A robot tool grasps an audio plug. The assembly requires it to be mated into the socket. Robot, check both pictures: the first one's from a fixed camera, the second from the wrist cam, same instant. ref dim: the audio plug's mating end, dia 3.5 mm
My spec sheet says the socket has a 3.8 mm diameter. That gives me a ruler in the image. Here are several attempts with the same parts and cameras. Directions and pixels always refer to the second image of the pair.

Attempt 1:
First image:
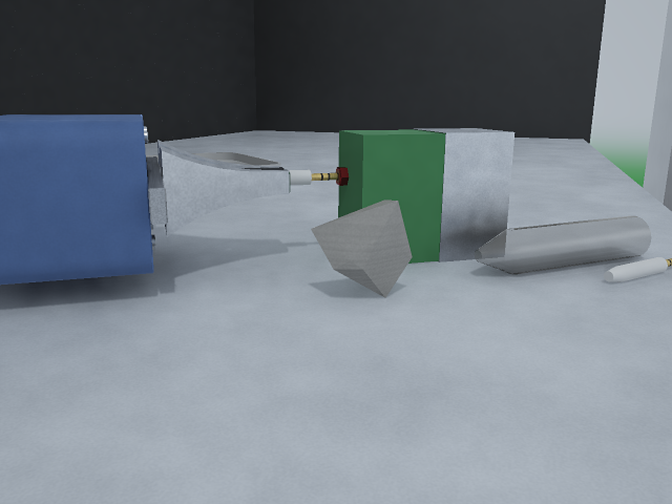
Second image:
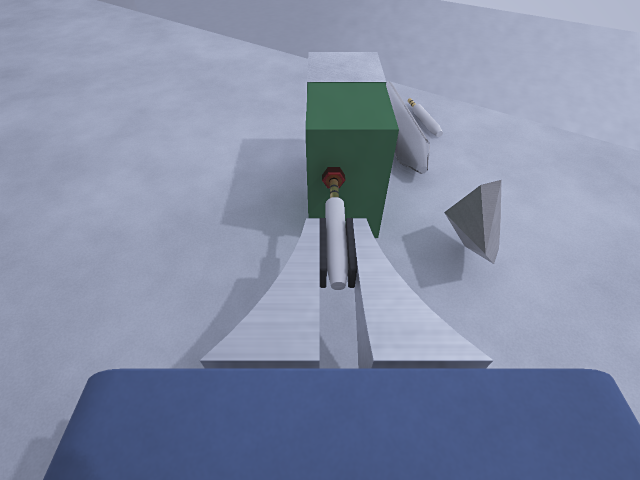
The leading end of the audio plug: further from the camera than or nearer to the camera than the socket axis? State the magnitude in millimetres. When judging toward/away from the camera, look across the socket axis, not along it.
0 mm
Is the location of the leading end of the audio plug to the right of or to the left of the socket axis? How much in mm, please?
0 mm
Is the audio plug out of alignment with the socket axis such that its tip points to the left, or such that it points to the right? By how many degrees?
0.0 degrees
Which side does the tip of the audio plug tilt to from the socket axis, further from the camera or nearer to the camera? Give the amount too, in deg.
0.0 degrees
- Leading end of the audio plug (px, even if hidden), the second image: [333, 181]
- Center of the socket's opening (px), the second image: [333, 181]

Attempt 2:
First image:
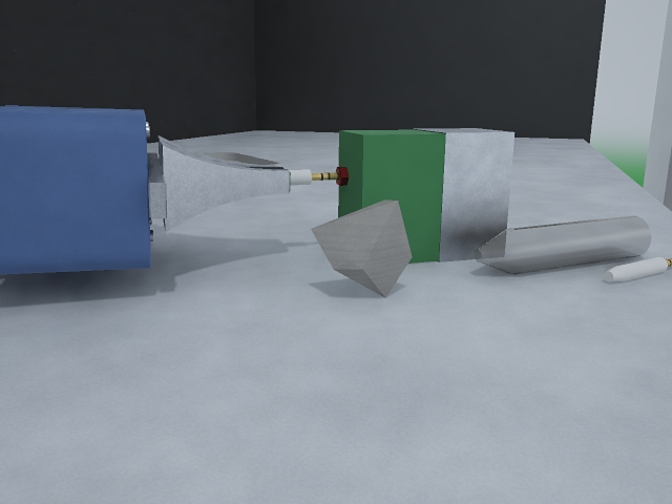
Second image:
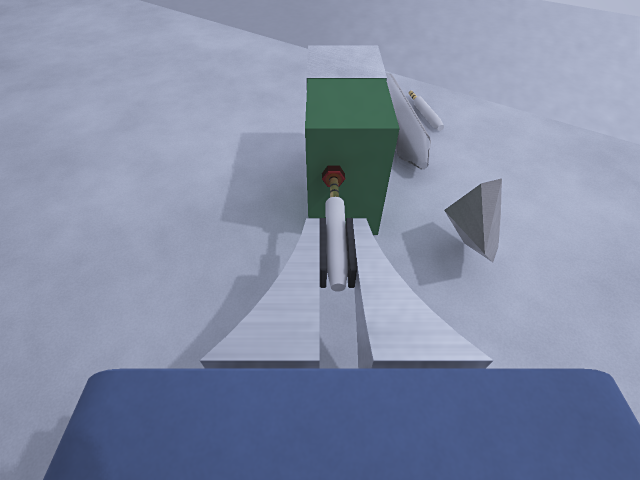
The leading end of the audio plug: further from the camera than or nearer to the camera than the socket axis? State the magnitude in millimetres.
0 mm
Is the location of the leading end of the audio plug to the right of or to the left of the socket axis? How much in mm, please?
0 mm
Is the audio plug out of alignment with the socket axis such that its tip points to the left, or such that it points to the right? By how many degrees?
0.0 degrees
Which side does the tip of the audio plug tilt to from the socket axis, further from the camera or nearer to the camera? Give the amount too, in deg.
0.0 degrees
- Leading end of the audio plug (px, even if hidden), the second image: [333, 179]
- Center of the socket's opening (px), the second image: [333, 179]

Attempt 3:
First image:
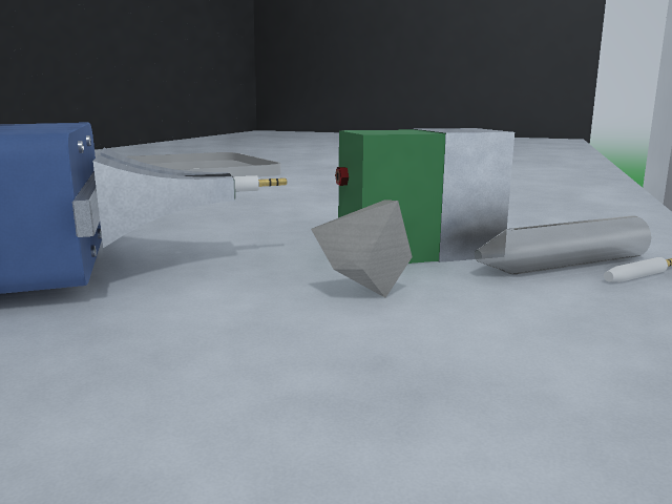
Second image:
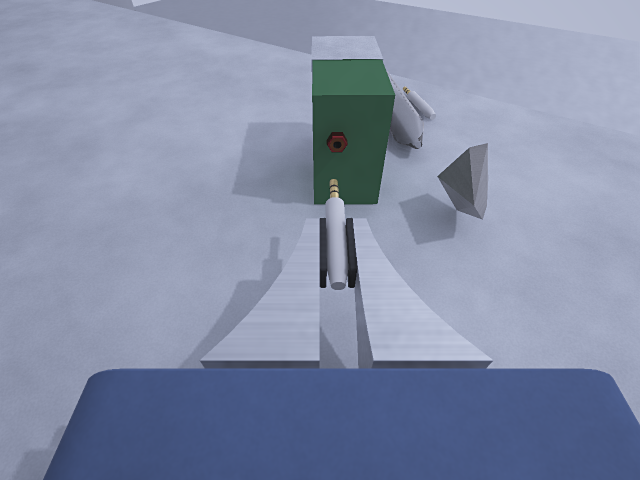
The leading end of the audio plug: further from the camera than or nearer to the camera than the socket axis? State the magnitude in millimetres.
Further, 2 mm
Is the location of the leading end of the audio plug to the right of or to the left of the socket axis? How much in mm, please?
Left, 3 mm
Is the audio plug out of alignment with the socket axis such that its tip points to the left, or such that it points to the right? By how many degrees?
Right, 0.8 degrees
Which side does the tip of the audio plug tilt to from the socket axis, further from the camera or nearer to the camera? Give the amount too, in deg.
Nearer, 1.1 degrees
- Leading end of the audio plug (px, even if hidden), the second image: [333, 181]
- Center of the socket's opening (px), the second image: [337, 144]
